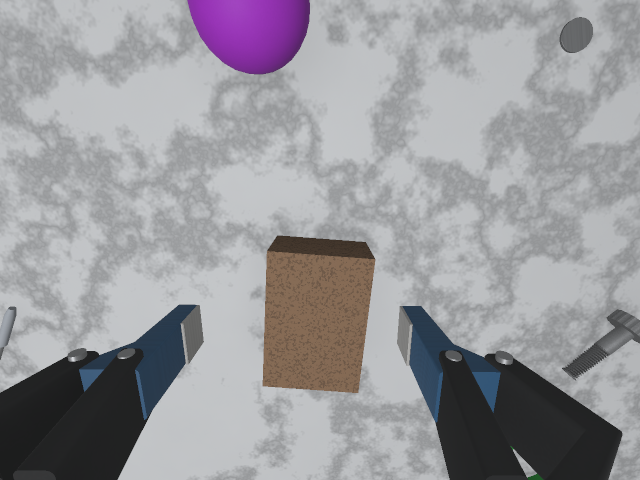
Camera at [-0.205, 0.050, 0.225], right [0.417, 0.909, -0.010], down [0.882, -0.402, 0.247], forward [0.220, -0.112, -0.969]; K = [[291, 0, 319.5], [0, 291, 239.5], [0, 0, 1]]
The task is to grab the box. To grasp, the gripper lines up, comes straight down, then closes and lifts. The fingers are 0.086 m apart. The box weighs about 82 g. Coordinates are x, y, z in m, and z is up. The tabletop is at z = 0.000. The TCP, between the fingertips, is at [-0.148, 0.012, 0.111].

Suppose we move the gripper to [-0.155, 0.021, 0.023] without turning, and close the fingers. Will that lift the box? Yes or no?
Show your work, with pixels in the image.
Open fingertips: [256, 248] and [375, 248]
Their height above the table: 0.023 m
Way in: clear.
The fingers overlap it by 0.022 m from their tips.
Width at the pads: 0.070 m
Once gripped, the pads press on it head-on.
Weight: about 82 g
Center of mass: [316, 311], 0.050 m horizontally from the middle of where it's gripped
The pads can hold that.
Answer: Yes

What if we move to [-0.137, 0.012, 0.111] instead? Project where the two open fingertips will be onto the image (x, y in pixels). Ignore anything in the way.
[215, 345] and [407, 346]

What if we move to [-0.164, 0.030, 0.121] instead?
[211, 285] and [433, 286]

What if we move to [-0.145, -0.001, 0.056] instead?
[221, 290] and [358, 290]

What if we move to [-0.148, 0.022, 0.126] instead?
[208, 334] and [432, 336]

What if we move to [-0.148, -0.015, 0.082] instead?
[179, 314] and [337, 315]

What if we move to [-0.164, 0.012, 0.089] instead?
[203, 274] and [375, 275]

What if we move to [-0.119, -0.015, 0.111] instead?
[183, 395] and [365, 397]

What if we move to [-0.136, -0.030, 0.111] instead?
[135, 378] and [320, 379]
